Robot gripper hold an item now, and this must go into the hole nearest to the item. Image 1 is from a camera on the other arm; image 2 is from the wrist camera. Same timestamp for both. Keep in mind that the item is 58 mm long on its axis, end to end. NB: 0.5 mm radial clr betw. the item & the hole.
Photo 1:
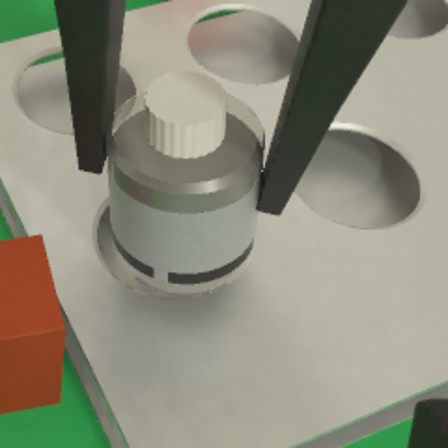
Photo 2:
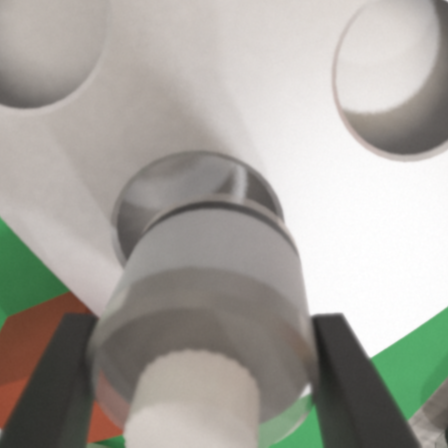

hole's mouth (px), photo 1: (166, 235)
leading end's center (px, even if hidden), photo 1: (182, 240)
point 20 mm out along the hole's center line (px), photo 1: (174, 195)
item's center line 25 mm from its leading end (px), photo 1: (183, 184)
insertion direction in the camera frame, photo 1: [-0.02, 0.71, 0.70]
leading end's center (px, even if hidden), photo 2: (217, 267)
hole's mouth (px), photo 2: (197, 234)
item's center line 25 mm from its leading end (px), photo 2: (209, 325)
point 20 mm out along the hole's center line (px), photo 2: (198, 274)
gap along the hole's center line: 7.2 mm
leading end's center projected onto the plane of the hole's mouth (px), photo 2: (216, 253)
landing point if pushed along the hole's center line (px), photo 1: (179, 254)

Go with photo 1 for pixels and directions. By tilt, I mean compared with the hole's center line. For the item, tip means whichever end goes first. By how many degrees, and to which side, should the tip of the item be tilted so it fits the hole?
7° to the left

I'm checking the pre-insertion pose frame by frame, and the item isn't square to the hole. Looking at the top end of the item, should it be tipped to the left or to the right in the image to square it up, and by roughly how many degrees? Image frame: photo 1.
To the right, about 7°

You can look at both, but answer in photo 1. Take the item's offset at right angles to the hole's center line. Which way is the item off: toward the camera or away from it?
Toward the camera, 5.9 mm.

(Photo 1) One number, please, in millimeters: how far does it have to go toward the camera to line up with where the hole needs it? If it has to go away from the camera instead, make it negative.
-5.9 mm

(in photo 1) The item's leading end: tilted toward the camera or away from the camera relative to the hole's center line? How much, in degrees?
1° toward

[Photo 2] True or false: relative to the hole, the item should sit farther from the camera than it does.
False

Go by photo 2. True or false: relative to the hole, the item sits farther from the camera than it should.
True

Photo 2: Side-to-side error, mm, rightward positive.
4.8 mm

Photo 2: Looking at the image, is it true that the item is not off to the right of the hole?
No

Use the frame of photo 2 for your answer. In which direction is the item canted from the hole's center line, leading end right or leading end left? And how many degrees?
7° right
